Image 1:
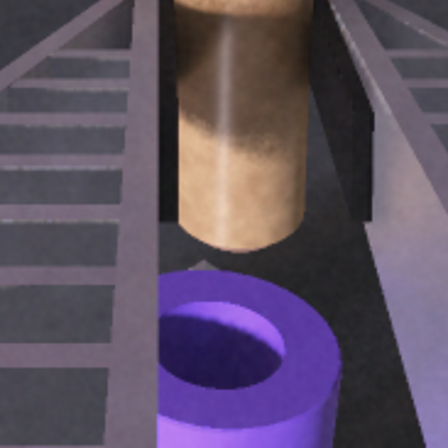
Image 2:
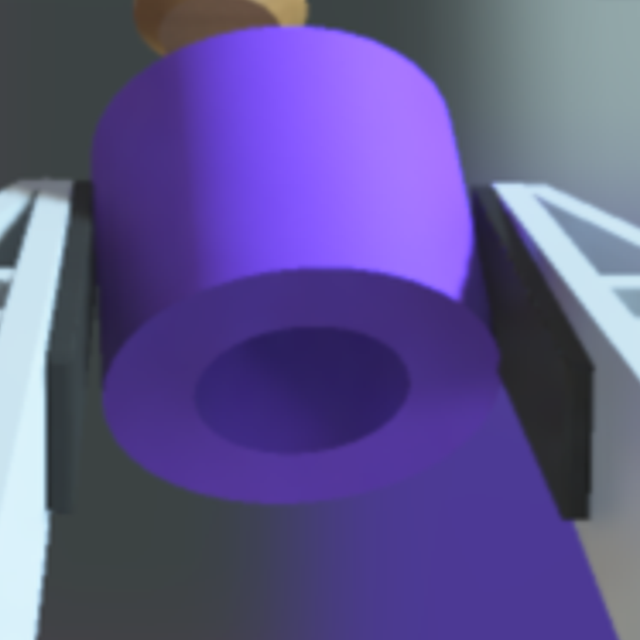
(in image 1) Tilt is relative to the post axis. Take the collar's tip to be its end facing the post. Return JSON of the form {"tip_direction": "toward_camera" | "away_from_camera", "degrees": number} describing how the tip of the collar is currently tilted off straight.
{"tip_direction": "away_from_camera", "degrees": 4}
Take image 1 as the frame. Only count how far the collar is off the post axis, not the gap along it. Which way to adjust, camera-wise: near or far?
Far.
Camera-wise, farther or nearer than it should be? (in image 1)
Nearer
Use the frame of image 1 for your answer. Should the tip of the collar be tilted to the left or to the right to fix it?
The tip should be tilted to the left.
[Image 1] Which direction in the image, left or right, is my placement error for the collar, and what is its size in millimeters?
Left, 1.9 mm
